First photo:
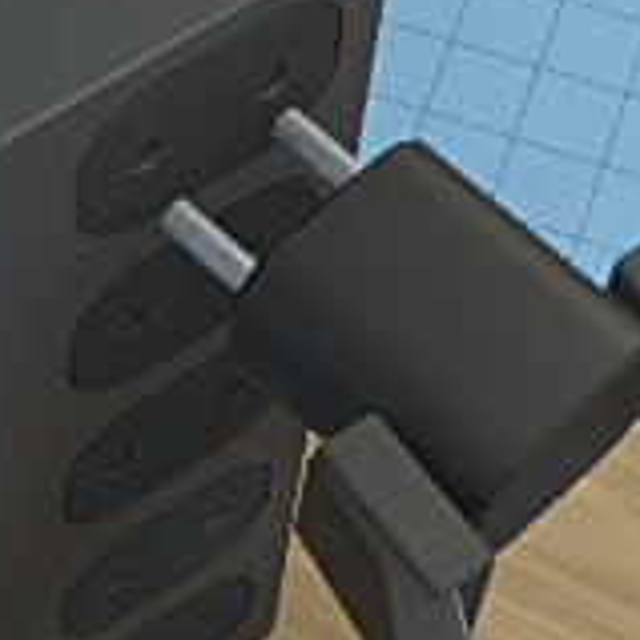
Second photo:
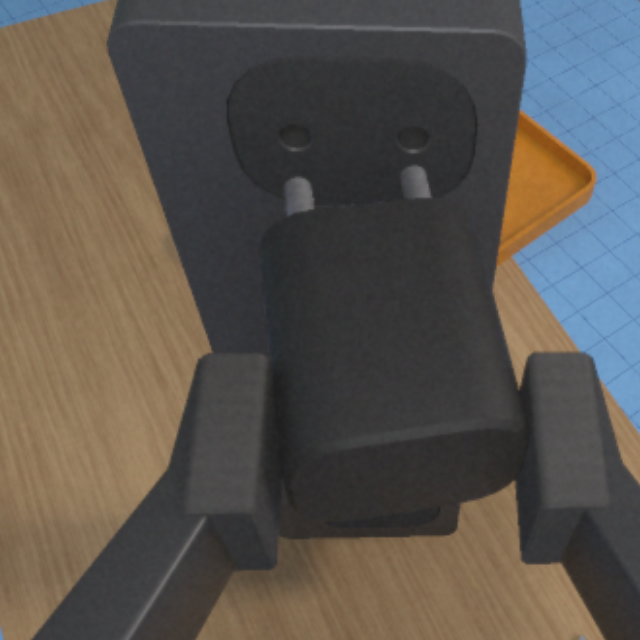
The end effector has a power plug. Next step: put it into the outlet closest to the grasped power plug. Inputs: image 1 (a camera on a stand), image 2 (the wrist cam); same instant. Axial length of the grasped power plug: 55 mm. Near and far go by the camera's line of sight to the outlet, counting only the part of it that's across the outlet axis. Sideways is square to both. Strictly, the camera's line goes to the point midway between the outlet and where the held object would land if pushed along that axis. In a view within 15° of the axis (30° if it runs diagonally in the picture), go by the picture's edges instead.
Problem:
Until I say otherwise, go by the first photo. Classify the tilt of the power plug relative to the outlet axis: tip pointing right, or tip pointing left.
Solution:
Left

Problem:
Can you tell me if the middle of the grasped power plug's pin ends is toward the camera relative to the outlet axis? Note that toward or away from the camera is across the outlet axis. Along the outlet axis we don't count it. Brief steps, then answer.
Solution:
The first photo: tip at (226, 165), outlet at (209, 119)
The second photo: tip at (355, 179), outlet at (354, 139)
Let g be the gap along the axis, d the offset away from the first photo's camera, and s the offset to the right in the first photo
s ≈ -2.1 mm
In the first photo it looks 5.5 mm out along the axis: 0.91 g + 0.42 d = 5.5
In the second photo it looks 0.3 mm across the axis (right is positive): 0.46 d + 0.89 s = 0.3
Solving: g = 3.9 mm, d = 4.7 mm
Answer: No

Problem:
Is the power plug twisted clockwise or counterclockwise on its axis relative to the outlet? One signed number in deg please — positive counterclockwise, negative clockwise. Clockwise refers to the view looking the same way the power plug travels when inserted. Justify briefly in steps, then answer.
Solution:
Across its tip, its midline runs from (157, 221) to (293, 110)
Matched to the outlet, that would run from (157, 221) to (293, 110)
So it's rolled about 0°
Answer: 0
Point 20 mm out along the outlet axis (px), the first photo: (310, 236)
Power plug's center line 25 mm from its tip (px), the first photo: (378, 294)
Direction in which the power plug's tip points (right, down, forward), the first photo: [-0.68, -0.62, 0.39]
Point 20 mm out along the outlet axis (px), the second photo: (351, 234)
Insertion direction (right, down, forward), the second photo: [-0.04, -0.86, 0.51]
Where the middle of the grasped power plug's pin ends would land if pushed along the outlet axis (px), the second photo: (355, 161)
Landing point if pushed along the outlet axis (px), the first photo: (207, 142)
